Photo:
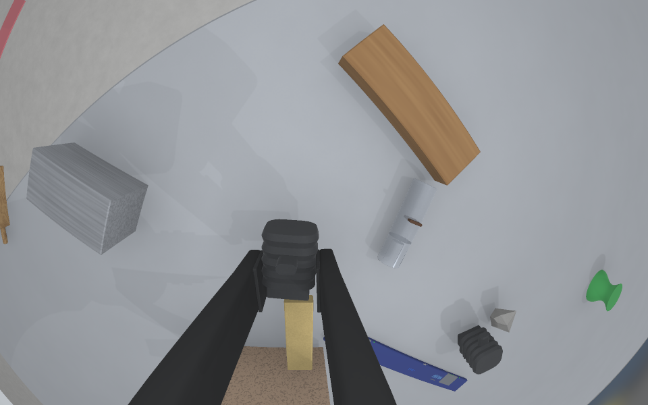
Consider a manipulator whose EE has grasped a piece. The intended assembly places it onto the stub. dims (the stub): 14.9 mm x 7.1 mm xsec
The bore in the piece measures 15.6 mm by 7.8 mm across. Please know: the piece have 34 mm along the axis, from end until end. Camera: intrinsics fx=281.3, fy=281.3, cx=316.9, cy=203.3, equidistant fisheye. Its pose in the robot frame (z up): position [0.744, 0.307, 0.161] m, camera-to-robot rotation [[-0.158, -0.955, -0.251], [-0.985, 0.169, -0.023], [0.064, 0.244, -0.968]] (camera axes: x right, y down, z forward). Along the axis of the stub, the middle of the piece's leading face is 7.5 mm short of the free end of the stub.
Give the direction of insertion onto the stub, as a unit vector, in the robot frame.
[-0.98, 0.18, 0.00]
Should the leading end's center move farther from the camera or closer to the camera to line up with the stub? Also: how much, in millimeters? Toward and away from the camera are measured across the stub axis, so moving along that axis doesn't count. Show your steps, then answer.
Leading end at (288, 293), stub at (298, 298)
Gap along the axis ≈ 7.5 mm
Pushed straight on, it lands at (289, 305)
Its miss has a component of 6.7 px closer to the camera
Scale that way ≈ 1.09 px/mm
Offset = 6.7 / 1.09 = 6.1 mm
=> farther, 6.1 mm
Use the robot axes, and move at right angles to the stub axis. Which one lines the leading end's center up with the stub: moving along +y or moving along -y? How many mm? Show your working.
Move right ≈ 4.9 mm, along [-0.18, -0.98, -0.02]
Move farther from the camera ≈ 6.1 mm, along [0.00, 0.02, -1.00]
y: 4.9 × -0.98 + 6.1 × 0.02 = -4.7 mm
=> -y, 4.7 mm
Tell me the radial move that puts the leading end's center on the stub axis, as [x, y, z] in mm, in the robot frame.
[-0.9, -4.7, -6.2]
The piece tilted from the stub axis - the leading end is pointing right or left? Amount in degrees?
left, 3°
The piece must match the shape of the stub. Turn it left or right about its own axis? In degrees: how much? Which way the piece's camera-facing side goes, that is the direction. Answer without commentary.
right, 3°
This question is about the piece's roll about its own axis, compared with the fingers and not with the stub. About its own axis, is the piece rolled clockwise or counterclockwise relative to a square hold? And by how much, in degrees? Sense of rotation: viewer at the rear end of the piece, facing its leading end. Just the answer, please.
0°
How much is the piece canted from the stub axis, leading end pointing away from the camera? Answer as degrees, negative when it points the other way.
0
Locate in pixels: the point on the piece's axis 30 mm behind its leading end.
(290, 235)
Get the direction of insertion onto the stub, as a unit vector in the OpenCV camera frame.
[-0.02, 0.97, 0.24]
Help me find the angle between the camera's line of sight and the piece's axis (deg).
58°
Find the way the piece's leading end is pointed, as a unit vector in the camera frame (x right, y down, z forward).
[-0.07, 0.97, 0.24]
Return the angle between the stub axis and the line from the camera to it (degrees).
57°
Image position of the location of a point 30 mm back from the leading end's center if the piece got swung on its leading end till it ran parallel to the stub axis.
(287, 235)
